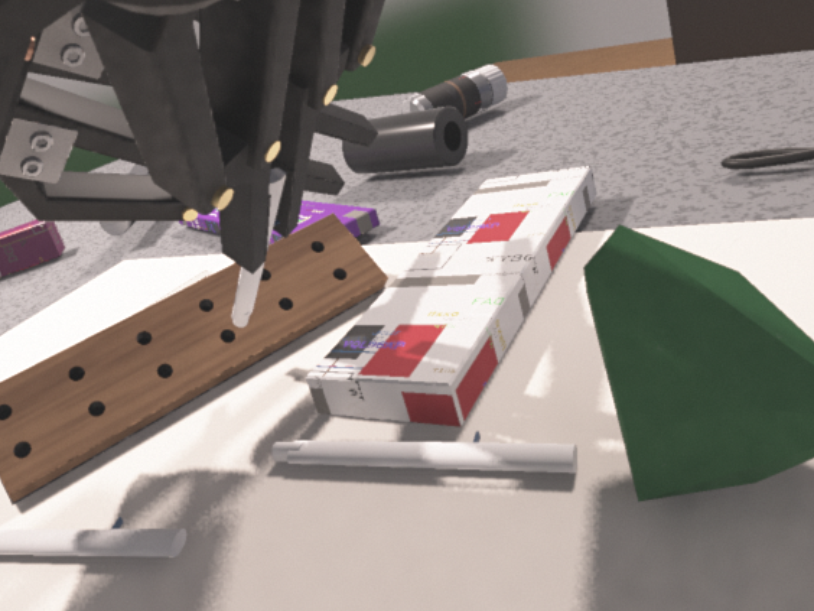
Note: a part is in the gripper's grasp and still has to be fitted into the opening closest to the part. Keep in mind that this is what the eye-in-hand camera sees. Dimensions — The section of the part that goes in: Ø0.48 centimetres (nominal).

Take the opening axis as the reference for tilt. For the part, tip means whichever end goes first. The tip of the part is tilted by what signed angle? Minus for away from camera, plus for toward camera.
+2°
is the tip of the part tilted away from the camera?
no
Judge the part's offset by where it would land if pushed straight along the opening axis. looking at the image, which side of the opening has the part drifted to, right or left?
right
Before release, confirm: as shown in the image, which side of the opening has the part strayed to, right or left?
Right
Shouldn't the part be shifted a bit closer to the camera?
Yes
